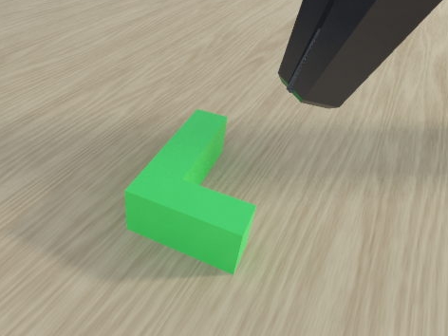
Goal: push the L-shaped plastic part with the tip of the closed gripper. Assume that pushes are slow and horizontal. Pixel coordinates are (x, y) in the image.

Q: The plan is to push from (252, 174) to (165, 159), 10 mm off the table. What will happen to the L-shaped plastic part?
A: It slides, and turns counterclockwise by about 35° (seen from above).

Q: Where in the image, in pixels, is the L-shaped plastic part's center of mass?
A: (188, 182)

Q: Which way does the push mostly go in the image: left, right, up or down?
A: left
